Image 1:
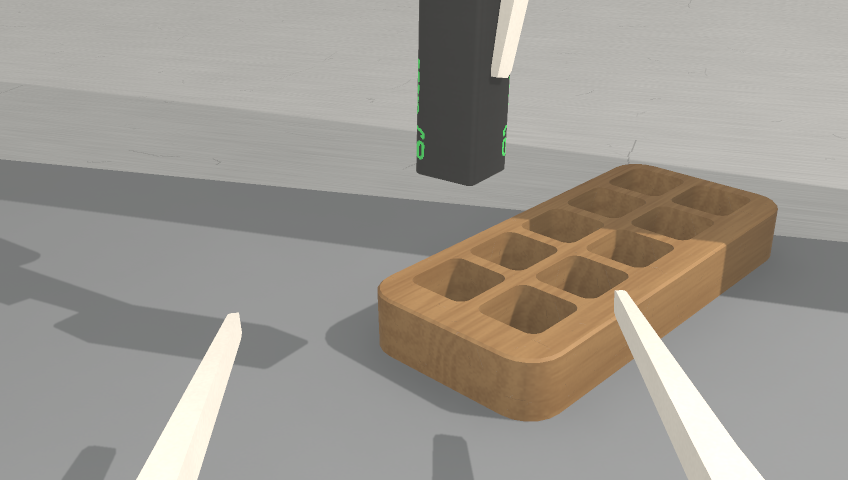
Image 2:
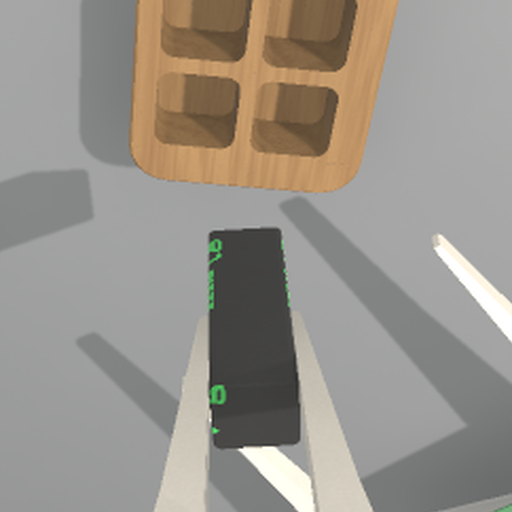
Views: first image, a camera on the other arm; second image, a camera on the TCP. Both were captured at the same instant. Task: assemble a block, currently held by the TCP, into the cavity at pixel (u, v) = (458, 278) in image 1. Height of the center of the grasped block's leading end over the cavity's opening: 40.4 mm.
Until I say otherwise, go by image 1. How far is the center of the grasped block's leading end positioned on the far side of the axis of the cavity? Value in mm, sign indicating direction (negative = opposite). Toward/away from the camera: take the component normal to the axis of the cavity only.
-19.4

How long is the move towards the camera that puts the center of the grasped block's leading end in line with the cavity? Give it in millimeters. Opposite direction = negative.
-19.4

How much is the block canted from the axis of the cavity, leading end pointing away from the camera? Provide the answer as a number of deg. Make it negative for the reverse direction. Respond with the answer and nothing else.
-2

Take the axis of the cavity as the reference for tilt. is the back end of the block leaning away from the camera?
yes

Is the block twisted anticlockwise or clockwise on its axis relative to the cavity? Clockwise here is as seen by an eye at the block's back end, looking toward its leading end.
anticlockwise

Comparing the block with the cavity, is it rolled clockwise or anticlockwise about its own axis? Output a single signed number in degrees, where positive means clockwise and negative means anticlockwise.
-10

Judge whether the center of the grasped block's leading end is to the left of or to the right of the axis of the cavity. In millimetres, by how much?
0.5 mm right

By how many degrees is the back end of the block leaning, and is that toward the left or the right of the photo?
2°, toward the right.

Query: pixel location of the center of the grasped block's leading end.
(460,171)

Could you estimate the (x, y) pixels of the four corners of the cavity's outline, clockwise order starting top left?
(407,280), (456,256), (510,277), (461,304)

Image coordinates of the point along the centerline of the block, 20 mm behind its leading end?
(463,91)

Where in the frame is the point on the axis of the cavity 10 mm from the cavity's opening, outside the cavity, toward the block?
(458,247)

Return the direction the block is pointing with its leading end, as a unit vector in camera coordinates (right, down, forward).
[-0.02, 0.92, 0.40]

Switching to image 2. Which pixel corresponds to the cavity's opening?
(196,111)

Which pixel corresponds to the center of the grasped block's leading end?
(246,257)

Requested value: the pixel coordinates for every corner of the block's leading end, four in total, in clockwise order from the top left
(209,231), (279,227), (281,283), (214,287)

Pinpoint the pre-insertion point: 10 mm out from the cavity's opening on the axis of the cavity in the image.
(196,132)

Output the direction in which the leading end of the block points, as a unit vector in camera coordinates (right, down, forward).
[-0.03, -0.58, 0.81]

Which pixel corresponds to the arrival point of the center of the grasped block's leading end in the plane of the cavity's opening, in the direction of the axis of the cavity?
(242,162)

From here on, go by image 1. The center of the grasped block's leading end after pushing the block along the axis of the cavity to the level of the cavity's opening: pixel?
(460,313)

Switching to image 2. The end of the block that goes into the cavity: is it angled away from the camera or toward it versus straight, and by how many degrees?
Away from the camera, 3°

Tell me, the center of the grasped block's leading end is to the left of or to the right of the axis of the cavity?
right
